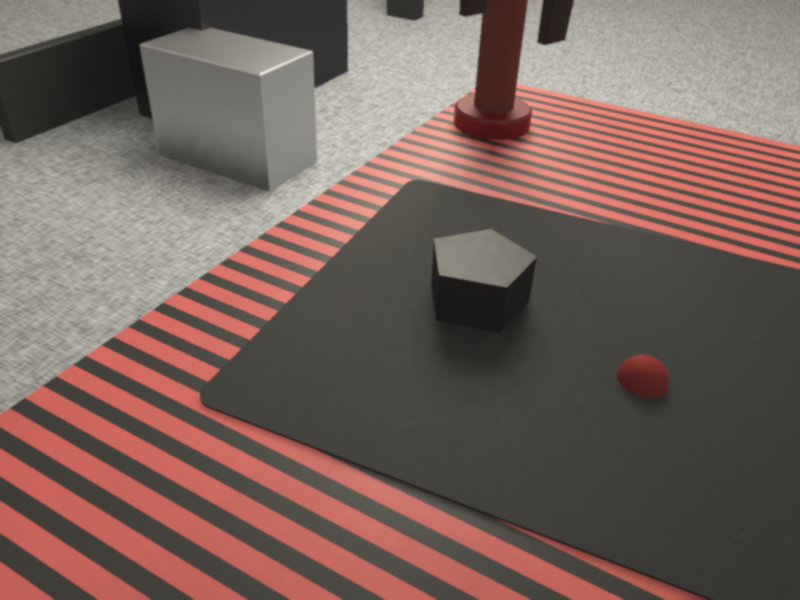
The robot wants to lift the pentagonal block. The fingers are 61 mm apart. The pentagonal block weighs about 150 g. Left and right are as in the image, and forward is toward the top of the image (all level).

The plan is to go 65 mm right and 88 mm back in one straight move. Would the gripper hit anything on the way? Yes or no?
No
